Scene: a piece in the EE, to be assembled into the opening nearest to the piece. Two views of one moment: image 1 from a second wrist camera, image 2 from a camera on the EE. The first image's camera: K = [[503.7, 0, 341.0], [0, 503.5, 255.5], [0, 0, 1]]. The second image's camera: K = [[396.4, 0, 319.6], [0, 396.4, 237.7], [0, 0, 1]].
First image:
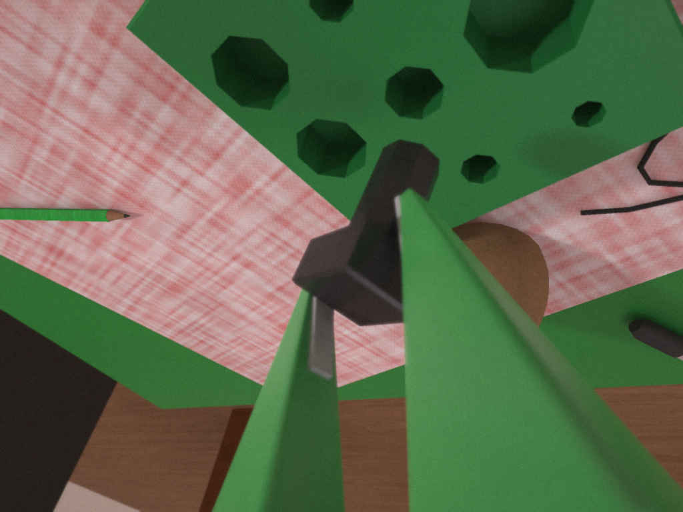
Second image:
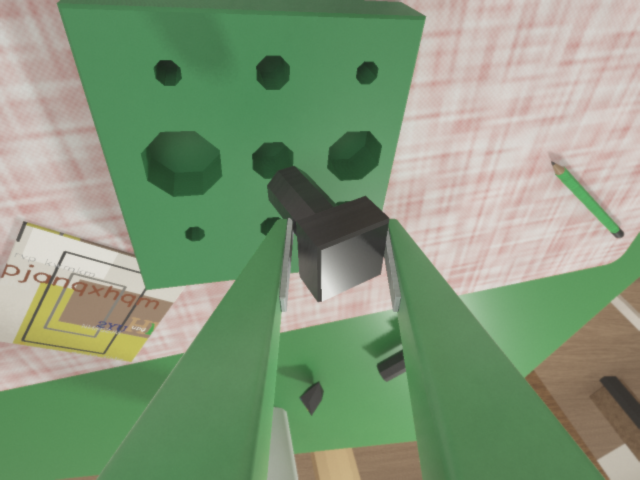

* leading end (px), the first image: [411, 161]
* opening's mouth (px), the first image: [414, 94]
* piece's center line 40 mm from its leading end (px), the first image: [365, 273]
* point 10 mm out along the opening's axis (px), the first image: [411, 111]
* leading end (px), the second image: [287, 186]
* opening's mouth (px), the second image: [273, 161]
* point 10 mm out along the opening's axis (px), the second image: [276, 172]
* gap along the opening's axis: 28.4 mm
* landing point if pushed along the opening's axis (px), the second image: [276, 151]
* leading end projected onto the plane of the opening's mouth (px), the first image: [419, 106]
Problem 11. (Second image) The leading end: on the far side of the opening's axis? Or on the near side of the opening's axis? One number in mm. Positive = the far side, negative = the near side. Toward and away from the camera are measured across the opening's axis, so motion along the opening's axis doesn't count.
-4.2
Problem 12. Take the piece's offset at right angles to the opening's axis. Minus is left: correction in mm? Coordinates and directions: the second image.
-2.8 mm
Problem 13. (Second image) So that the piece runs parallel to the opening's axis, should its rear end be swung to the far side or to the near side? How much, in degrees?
near side, 4 deg
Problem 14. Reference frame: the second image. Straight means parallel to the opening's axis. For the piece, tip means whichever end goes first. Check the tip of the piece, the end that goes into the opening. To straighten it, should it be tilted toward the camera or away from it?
Away from it
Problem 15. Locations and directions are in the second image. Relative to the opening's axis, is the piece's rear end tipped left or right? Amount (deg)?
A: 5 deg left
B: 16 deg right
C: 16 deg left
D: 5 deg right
B
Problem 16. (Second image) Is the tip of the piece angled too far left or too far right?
Too far left
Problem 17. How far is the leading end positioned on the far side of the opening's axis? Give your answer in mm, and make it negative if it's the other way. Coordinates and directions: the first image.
4.5
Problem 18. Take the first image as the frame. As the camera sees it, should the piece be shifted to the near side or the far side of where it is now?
the near side
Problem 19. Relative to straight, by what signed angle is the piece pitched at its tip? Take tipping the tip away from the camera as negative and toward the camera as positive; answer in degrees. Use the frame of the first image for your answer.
+12°
